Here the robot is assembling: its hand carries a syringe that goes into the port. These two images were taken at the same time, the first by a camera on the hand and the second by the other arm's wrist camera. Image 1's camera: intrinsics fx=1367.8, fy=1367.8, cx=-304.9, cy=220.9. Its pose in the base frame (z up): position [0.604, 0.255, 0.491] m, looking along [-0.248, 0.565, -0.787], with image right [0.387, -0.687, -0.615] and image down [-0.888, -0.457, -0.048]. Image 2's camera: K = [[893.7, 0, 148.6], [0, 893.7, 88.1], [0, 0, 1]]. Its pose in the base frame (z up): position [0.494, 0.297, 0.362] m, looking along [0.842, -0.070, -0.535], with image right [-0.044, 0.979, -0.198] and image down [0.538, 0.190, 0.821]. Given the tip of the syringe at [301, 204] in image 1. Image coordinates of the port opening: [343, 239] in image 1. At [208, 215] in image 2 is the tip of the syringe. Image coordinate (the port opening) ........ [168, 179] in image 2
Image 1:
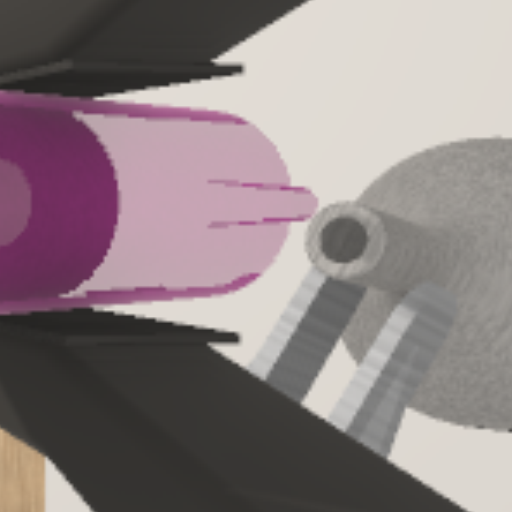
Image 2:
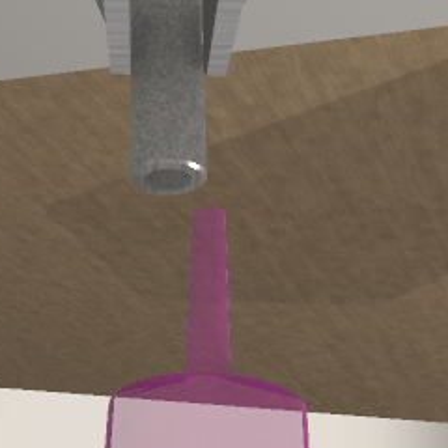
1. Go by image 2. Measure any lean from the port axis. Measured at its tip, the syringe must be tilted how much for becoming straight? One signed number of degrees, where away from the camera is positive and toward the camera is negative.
-8°
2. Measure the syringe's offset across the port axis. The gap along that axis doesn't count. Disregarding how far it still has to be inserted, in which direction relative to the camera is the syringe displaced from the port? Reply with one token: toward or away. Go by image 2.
away
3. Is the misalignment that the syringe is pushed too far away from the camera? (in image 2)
Yes
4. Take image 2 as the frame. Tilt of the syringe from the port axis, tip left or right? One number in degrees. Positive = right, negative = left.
+2
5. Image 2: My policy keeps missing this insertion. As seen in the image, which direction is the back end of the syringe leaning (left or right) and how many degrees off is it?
Left, 2 degrees
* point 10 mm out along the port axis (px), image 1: [306, 228]
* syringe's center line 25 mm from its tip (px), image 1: [196, 203]
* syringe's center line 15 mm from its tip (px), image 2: [207, 331]
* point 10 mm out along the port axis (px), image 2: [168, 257]
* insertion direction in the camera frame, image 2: [0.00, -0.84, 0.54]
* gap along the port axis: 4 mm
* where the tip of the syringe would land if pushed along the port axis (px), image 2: [207, 187]
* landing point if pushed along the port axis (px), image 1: [314, 208]
